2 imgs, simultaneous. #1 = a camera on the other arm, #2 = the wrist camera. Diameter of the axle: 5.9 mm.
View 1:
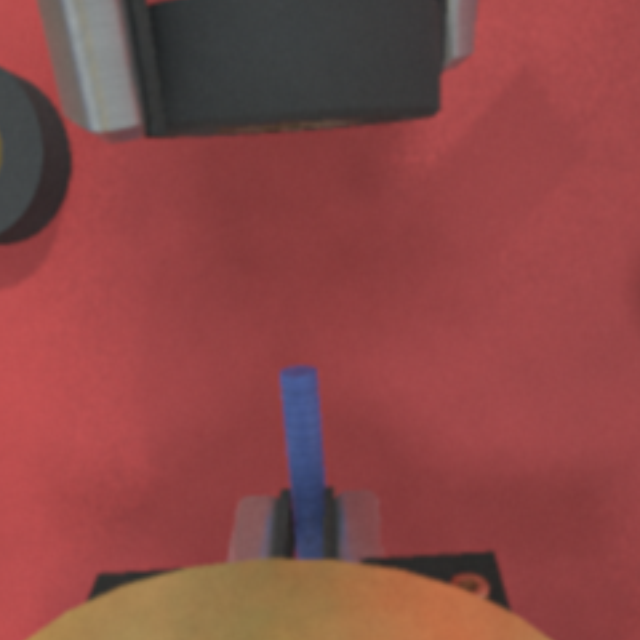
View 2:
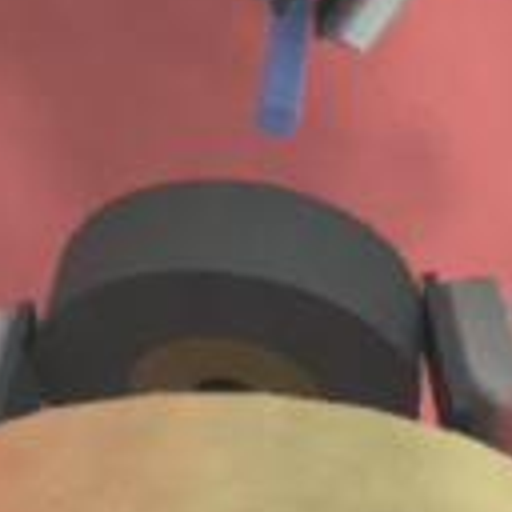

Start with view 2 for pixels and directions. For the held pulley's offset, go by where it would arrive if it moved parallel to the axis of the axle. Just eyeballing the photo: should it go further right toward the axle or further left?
It should go further right.

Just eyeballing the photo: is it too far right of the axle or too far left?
It's too far left.

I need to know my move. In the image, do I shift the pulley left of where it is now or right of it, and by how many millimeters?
Right of it, 0.7 mm

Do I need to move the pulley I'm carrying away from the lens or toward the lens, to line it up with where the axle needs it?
I need to move it away from the lens.

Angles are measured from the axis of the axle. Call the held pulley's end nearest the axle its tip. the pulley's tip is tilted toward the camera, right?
yes

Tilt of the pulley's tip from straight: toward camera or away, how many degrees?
Toward, 2°
